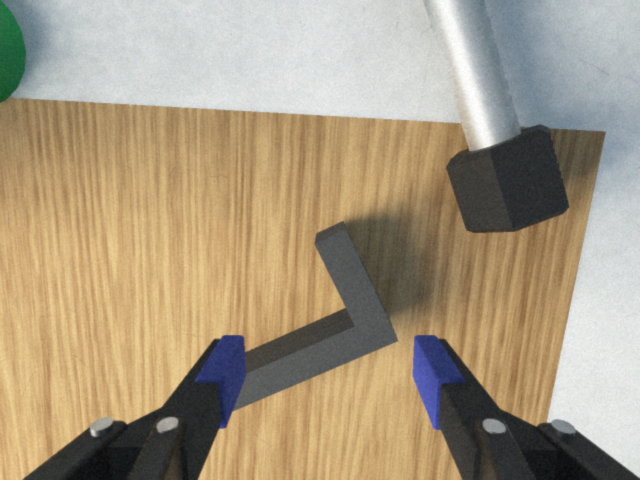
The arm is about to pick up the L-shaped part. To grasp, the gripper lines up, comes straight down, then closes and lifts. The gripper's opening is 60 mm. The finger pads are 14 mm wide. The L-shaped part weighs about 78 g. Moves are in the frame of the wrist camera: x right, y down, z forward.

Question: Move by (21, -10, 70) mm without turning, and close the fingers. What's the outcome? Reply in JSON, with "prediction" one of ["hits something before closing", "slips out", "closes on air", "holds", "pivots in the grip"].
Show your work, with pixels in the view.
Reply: Open fingertips: (309, 298) and (418, 298)
Their height above the table: 21 mm
Way in: clear.
The fingers overlap it by 10 mm from their tips.
Width at the pads: 25 mm
Once gripped, the pads press on it head-on.
Weight: about 78 g
Center of mass: (312, 330), 35 mm horizontally from the middle of where it's gripped
The pads can hold that.
Answer: {"prediction": "holds"}

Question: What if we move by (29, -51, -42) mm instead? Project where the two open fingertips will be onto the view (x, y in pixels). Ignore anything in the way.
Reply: (327, 203) and (573, 201)

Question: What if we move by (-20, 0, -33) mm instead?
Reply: (147, 394) and (369, 395)

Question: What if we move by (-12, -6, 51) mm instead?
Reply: (243, 312) and (363, 312)

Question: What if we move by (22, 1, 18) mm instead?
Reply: (309, 345) and (456, 345)
